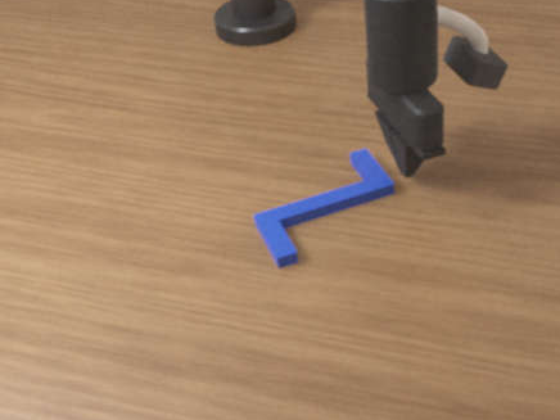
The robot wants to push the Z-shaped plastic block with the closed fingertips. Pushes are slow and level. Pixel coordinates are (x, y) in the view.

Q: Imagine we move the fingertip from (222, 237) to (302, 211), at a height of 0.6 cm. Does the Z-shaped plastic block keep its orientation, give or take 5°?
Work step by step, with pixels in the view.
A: In the view, it goes mostly right.
The center of mass is at (325, 204).
The push's line passes through the center of mass.
Pushing right, through the center of mass, slides it with almost no turn.
Answer: Yes
